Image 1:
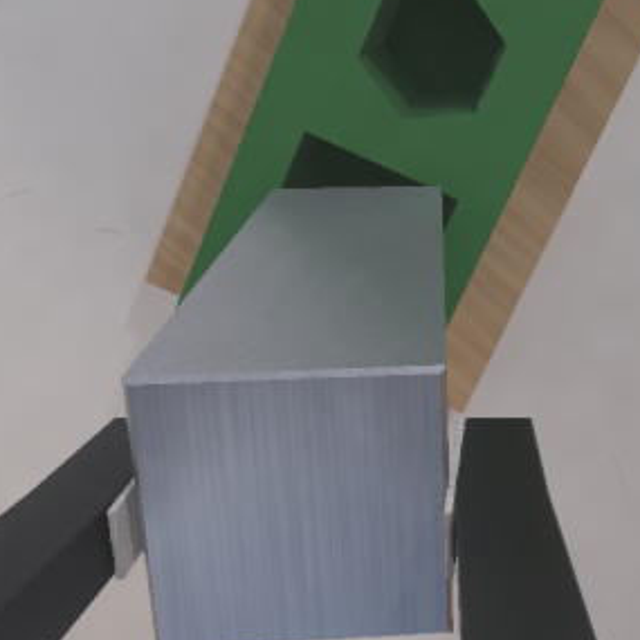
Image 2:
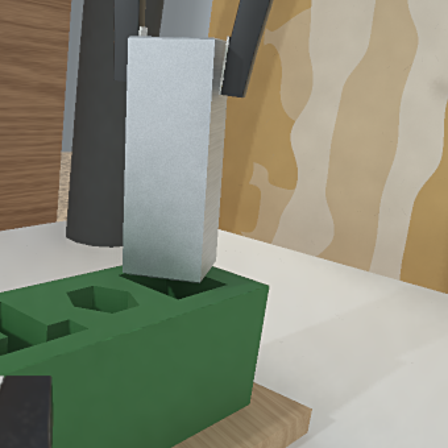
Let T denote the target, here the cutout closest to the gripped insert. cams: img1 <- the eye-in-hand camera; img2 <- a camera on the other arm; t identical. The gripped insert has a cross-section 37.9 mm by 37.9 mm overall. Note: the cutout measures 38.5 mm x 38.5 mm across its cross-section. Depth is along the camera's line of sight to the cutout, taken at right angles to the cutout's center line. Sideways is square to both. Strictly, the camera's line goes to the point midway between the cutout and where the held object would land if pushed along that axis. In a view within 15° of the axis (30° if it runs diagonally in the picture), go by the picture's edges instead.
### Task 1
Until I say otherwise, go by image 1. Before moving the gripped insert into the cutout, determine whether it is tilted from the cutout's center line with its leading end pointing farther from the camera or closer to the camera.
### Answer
farther

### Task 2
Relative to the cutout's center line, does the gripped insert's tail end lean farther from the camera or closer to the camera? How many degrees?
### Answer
3° closer

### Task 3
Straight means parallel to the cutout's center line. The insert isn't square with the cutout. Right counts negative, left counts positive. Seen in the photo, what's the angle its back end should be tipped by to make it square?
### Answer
3°

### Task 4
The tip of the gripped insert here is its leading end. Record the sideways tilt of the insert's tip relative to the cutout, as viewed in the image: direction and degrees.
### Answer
Left, 3°

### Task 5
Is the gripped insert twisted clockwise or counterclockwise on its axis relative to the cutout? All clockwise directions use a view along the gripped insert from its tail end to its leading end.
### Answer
counterclockwise

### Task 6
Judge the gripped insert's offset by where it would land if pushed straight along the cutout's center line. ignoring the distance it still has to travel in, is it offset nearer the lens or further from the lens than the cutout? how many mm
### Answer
further from the lens, 3.4 mm

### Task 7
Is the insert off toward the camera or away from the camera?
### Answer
away from the camera
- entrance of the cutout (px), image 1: (350, 238)
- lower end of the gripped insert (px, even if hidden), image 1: (362, 266)
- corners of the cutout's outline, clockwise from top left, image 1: (304, 130), (458, 200), (394, 339), (244, 276)
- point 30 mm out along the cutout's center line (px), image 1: (327, 277)
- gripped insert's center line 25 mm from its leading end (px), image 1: (353, 300)
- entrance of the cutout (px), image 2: (172, 279)
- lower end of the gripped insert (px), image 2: (170, 267)
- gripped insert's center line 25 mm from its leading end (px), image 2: (173, 218)
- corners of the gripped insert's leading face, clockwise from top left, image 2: (124, 273), (146, 254), (214, 262), (198, 283)
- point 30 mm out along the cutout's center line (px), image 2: (180, 220)
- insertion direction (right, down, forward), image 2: [-0.10, 0.95, 0.29]
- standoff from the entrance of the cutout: 0.0041 m
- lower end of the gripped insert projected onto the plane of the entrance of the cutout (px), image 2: (169, 275)
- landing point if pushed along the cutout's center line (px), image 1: (364, 261)

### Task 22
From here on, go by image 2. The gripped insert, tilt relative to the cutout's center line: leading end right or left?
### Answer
right

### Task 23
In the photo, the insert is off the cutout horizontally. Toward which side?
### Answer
The left side

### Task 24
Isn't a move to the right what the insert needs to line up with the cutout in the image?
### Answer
Yes
